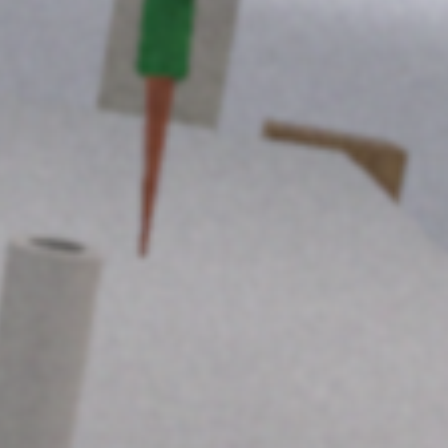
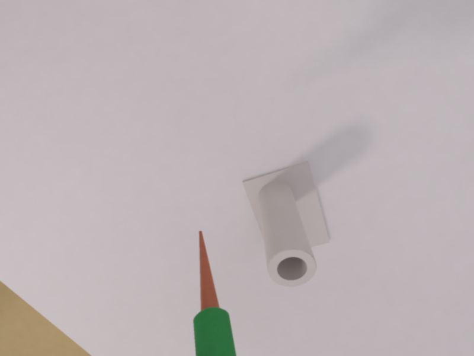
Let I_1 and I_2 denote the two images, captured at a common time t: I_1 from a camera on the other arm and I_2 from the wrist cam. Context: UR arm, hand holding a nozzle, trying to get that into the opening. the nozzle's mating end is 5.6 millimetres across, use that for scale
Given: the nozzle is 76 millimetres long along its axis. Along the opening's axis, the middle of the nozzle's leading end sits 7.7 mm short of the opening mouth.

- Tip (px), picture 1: [142, 257]
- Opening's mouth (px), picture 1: [56, 244]
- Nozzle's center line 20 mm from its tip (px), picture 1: [153, 147]
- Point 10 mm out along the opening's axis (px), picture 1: [64, 197]
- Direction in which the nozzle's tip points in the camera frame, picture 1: [-0.10, 0.99, -0.09]
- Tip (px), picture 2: [200, 231]
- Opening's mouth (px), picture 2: [292, 268]
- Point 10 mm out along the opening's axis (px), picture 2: [296, 286]
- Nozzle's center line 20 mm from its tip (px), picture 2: [206, 277]
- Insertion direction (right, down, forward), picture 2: [0.01, -0.44, 0.90]
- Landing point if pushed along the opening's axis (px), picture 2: [202, 220]
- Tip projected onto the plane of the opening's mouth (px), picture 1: [135, 298]
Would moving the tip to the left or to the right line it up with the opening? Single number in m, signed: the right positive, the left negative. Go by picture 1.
-0.017
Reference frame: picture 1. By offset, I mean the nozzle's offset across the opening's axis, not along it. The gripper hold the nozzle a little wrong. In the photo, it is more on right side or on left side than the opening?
Right side
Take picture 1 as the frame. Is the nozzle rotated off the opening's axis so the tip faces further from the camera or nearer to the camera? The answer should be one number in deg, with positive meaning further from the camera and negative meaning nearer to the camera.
-14
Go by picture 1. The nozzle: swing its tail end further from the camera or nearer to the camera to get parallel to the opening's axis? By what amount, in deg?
Nearer, 14°
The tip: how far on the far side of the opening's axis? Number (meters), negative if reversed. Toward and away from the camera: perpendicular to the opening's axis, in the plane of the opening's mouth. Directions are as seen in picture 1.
-0.039
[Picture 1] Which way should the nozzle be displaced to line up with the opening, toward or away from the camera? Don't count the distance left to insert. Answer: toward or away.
away
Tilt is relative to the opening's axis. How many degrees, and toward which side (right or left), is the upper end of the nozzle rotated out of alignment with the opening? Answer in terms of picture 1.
3° to the left
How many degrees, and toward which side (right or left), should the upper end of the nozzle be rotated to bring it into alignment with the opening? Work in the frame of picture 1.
3° to the right
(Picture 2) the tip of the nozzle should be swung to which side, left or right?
right
